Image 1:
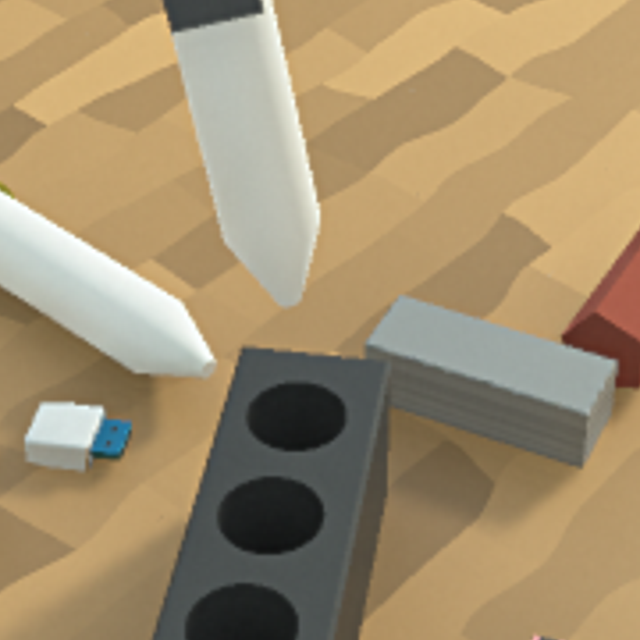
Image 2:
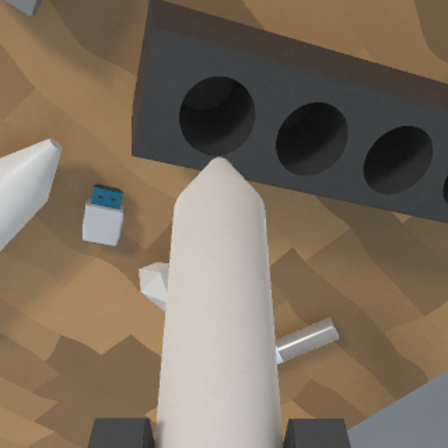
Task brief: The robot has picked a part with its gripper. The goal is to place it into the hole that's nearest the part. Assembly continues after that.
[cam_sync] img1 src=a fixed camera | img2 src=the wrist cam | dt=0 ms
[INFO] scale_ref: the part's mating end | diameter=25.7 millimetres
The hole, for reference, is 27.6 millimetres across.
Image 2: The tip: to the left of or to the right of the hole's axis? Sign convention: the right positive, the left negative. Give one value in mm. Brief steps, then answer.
Tip at [219, 166], hole at [217, 117]
Gap along the axis ≈ 37.6 mm
Pushed straight in, it lands at [206, 123]
Its miss has a component of 11.8 px to the left
Scale that way ≈ 2.82 px/mm
Offset = 11.8 / 2.82 = 4.2 mm
Answer: -4.2

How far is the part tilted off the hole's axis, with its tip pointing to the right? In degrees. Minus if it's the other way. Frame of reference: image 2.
+10

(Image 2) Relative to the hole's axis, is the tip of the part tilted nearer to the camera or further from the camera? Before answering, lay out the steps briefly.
Tip at [219, 166]
50 mm back along its center line: [219, 285]
If it were straight, that would be at [244, 254]
The difference has a component of 24.3 px further from the camera
At about 3.4 px/mm, that's 24.3 / 3.4 = 7.1 mm
Its tail end leans asin(7.1 / 50) = 8° that way, so its tip points nearer to the camera
Answer: Nearer
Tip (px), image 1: [289, 299]
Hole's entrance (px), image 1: [296, 416]
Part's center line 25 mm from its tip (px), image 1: [270, 220]
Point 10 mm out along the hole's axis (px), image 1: [296, 388]
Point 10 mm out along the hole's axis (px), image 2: [220, 128]
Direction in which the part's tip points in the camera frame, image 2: [0.01, -0.80, 0.60]
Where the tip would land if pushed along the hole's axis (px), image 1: [289, 406]
